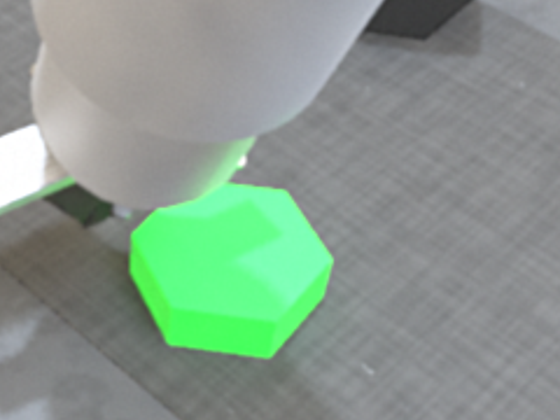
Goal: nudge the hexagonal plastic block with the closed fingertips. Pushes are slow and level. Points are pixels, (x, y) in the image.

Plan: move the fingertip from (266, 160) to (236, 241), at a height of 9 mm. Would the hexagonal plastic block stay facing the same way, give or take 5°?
Yes
